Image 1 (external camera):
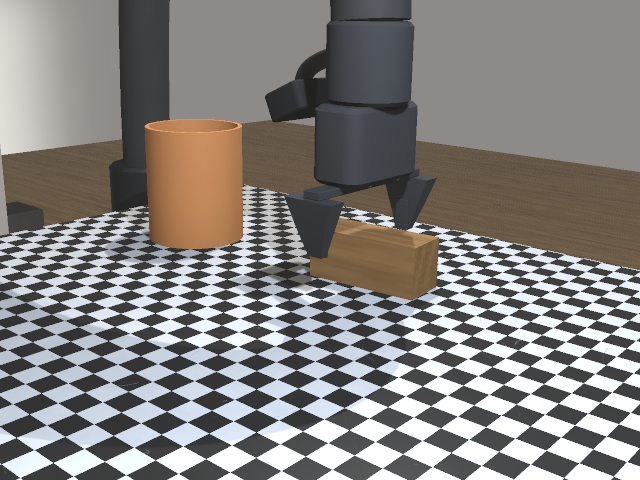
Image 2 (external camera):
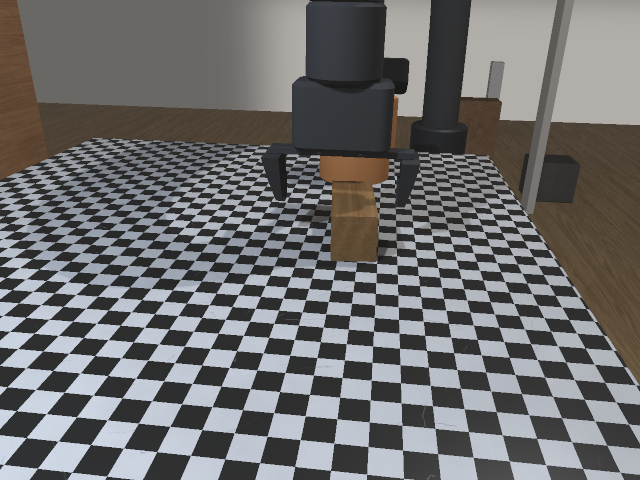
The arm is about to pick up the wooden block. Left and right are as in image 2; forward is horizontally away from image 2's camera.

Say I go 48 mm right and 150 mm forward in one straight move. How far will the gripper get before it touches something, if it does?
About 134 mm
